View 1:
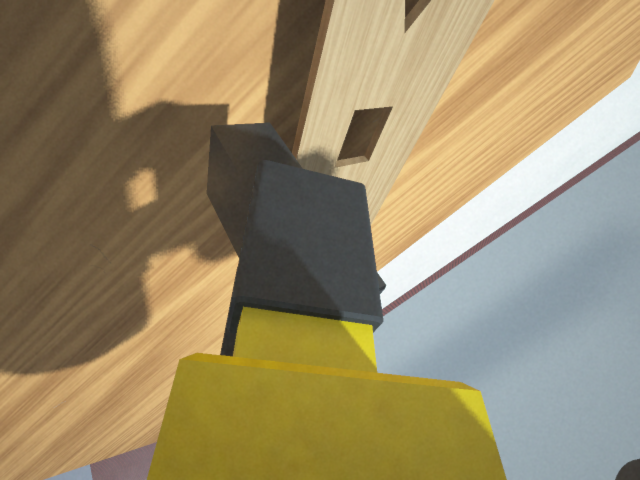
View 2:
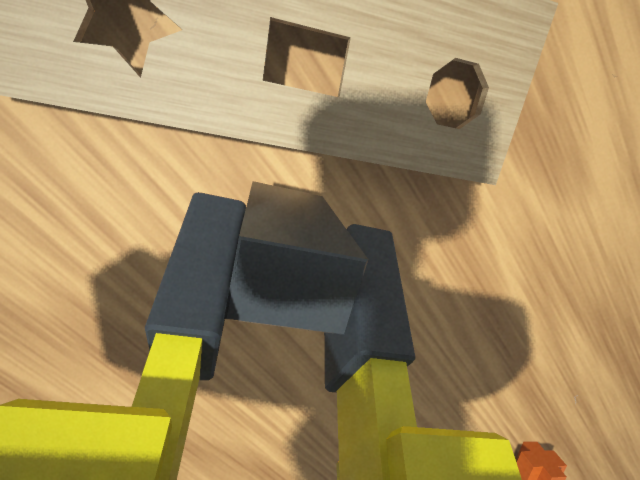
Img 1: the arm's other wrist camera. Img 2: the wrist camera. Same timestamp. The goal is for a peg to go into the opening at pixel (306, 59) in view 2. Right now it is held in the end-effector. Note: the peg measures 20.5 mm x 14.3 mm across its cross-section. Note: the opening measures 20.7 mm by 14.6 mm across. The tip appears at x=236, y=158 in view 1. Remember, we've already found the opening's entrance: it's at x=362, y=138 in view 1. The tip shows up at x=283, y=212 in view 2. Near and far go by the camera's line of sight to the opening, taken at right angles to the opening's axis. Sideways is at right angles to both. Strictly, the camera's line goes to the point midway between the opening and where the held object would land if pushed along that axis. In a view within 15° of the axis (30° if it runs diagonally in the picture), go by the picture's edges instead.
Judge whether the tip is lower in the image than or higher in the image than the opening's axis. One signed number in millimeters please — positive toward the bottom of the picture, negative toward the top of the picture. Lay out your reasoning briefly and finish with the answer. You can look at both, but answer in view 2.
Tip at x=283, y=212, opening at x=306, y=59
Gap along the axis ≈ 0.2 mm
Pushed straight in, it lands at x=283, y=212
Its miss has a component of 152.1 px toward the bottom of the picture
Scale that way ≈ 3.77 px/mm
Offset = 152.1 / 3.77 = 40.3 mm
Answer: 40.3
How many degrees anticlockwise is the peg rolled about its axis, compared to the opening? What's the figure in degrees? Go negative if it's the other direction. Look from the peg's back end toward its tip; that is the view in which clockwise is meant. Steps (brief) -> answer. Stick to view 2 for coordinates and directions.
Across its tip, its midline runs from x=248, y=205 to x=316, y=218
Matched to the opening, that would run from x=247, y=207 to x=317, y=217
So it's rolled about 3° clockwise
Answer: -3
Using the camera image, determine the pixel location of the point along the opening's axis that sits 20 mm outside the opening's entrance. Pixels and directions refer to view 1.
x=401, y=181
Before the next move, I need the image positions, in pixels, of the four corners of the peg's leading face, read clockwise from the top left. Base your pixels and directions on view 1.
x=210, y=124, x=269, y=121, x=256, y=184, x=206, y=192
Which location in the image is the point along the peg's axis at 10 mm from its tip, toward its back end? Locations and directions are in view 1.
x=252, y=185
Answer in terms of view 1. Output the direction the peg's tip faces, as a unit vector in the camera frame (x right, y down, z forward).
[-0.49, -0.75, 0.45]
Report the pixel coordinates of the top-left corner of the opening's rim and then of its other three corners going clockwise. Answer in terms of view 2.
x=270, y=16, x=350, y=37, x=339, y=97, x=262, y=80
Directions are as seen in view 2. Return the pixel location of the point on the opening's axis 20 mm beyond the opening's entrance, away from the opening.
x=317, y=42
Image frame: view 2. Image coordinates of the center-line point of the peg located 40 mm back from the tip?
x=292, y=266
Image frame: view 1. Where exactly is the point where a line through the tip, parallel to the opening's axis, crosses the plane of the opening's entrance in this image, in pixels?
x=235, y=158
